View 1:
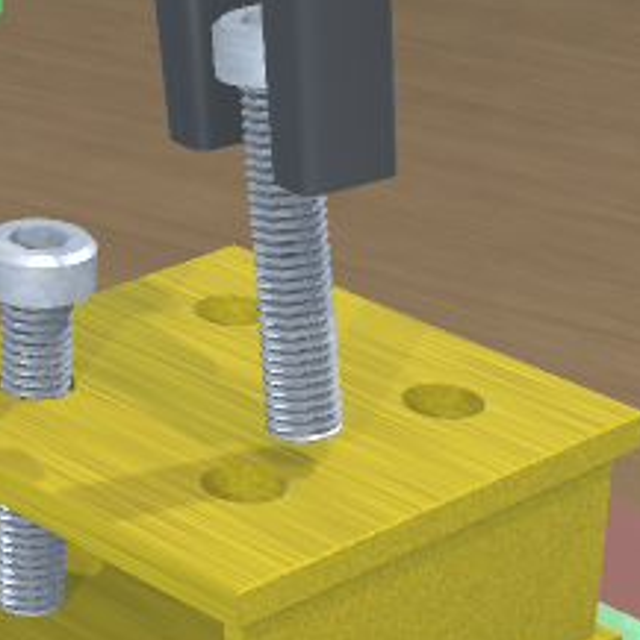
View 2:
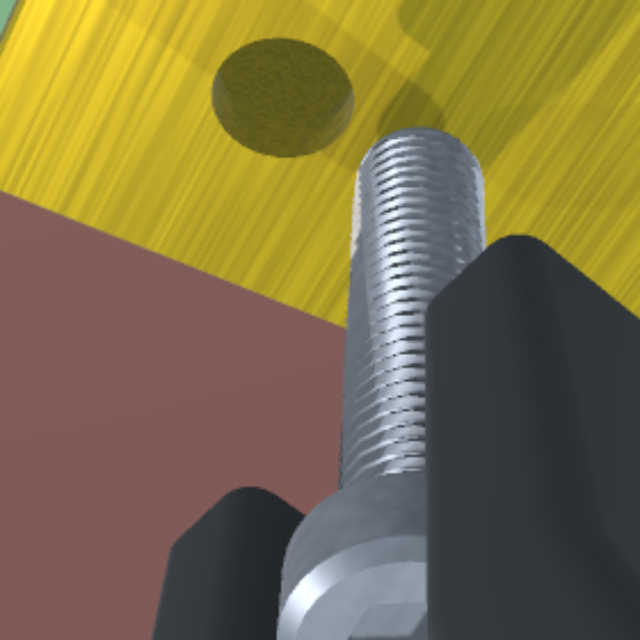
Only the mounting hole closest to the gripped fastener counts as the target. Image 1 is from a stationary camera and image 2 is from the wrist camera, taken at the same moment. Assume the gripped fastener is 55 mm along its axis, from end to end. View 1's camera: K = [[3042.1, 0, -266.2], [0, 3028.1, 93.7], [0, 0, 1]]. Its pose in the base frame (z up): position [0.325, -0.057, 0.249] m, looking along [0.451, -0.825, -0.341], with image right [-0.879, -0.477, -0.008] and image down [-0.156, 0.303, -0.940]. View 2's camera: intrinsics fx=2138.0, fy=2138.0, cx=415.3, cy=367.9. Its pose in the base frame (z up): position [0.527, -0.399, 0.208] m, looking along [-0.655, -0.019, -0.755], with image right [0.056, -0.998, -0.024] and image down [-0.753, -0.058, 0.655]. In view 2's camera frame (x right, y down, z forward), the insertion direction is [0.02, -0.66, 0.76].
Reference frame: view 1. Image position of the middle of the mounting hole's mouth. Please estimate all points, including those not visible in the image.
(244, 483)

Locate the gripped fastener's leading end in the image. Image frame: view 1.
(304, 428)

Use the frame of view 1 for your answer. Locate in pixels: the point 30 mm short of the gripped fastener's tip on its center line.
(288, 209)

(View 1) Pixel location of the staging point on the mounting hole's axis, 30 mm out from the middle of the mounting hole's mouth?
(255, 267)

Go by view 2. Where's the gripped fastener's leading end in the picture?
(419, 181)

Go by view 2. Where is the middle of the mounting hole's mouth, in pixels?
(282, 99)

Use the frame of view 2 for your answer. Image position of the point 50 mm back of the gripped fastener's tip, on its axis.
(415, 594)

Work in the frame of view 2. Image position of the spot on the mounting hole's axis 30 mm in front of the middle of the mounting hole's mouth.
(251, 351)

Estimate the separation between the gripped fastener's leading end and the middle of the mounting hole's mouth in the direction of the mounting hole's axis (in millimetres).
4.0 mm

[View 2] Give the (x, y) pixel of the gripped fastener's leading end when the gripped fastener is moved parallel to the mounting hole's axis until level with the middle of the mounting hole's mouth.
(420, 151)

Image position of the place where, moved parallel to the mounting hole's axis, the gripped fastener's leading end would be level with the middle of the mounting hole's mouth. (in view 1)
(302, 456)

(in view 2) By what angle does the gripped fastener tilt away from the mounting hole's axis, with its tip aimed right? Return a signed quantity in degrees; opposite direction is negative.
-0.4

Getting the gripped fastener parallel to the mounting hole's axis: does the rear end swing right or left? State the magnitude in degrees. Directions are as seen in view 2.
left, 0.4 degrees

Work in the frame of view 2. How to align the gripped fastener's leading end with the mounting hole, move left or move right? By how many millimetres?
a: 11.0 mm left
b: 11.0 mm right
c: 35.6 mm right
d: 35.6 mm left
a

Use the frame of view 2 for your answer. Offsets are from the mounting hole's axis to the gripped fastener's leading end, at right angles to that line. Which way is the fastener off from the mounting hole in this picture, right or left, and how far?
Right, 11.0 mm

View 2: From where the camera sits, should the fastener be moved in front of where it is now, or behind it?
in front

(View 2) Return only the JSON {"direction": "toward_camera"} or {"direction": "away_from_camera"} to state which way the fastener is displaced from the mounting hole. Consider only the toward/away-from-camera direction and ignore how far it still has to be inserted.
{"direction": "away_from_camera"}

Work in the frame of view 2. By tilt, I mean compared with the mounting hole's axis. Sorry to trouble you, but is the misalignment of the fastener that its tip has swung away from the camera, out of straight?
Yes

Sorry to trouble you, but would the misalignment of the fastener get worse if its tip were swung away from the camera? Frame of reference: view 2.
Yes
